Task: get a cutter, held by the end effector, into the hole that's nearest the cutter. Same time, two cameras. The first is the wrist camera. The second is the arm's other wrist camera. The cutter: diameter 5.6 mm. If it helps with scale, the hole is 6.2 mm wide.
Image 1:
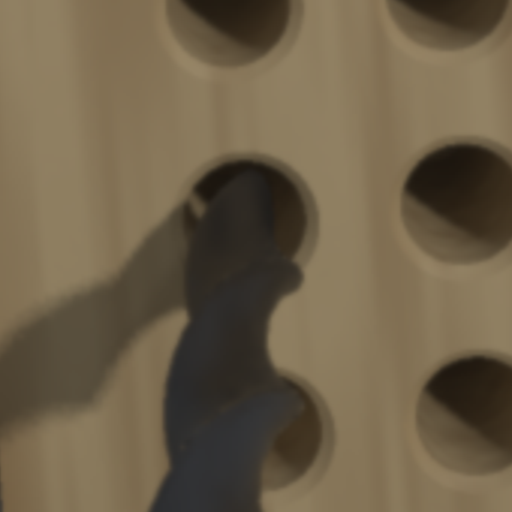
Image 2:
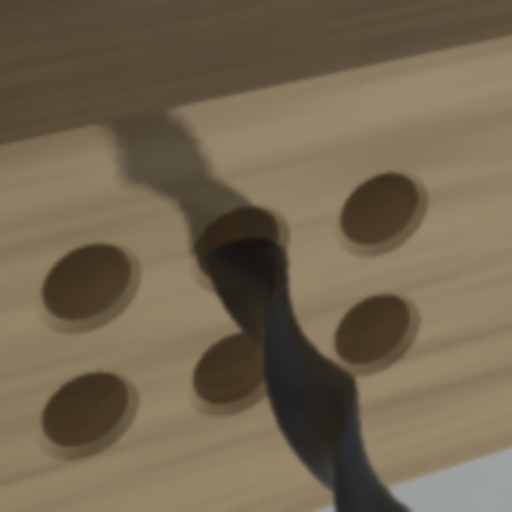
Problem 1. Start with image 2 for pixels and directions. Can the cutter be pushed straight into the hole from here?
No. Tilt the cutter's rear end 3 degrees to the far side, pivoting on its leading end. Then slide it straight in.
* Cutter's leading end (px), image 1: (248, 224)
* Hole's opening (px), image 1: (244, 224)
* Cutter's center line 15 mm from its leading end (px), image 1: (238, 342)
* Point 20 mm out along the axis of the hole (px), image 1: (259, 394)
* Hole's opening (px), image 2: (240, 249)
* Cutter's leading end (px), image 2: (242, 253)
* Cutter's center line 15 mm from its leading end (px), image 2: (311, 391)
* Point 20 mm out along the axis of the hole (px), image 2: (332, 455)
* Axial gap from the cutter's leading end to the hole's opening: 0 mm
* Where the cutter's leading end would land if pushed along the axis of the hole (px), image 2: (241, 251)
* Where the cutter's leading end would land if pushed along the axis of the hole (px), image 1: (248, 222)
